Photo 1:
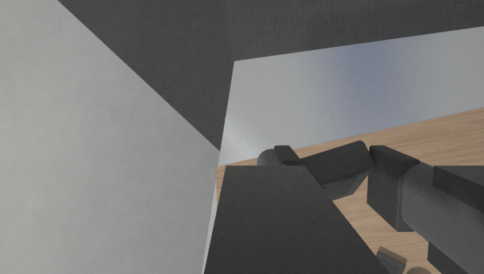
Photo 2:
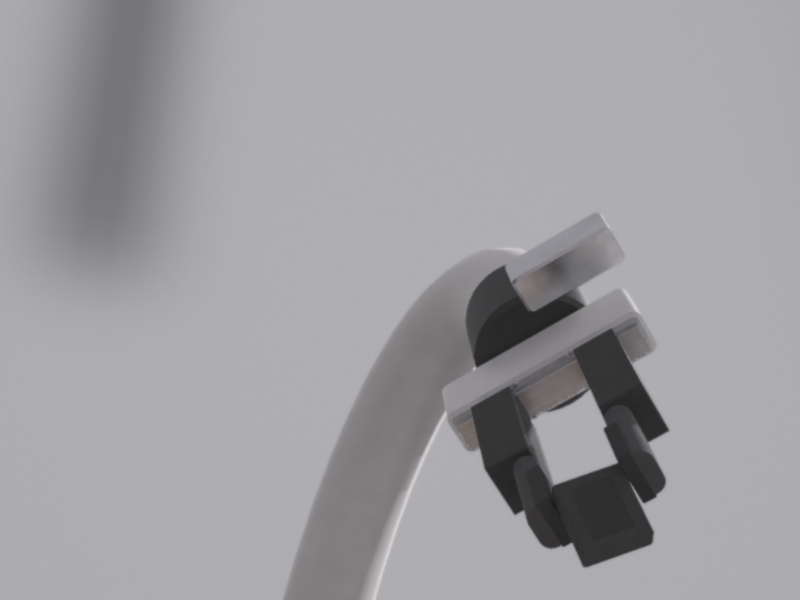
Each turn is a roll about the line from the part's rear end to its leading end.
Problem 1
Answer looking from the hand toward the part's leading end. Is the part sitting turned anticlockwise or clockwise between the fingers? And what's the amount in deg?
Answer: 18° anticlockwise
